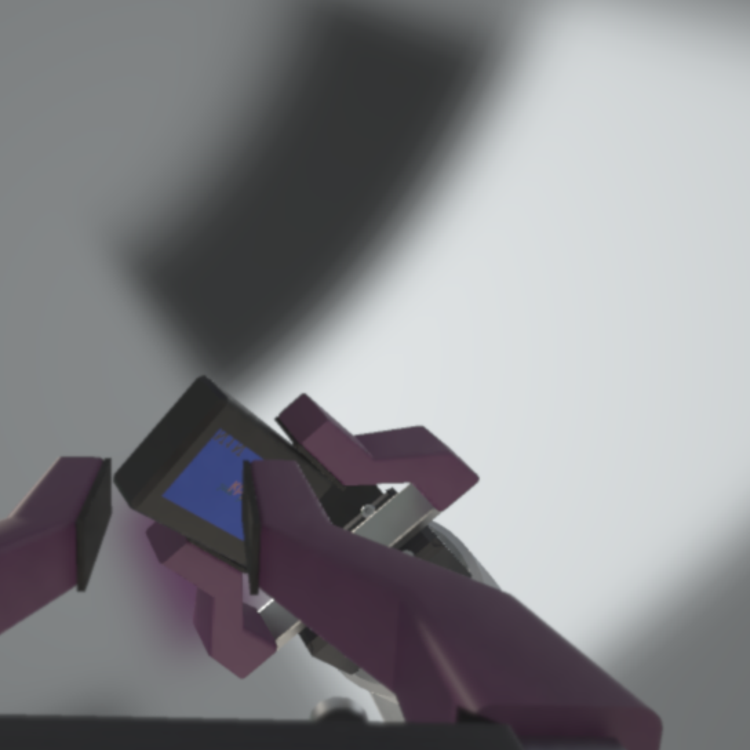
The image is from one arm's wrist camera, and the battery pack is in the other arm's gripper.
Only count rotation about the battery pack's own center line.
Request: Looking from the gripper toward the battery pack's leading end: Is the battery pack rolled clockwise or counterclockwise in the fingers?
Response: Clockwise
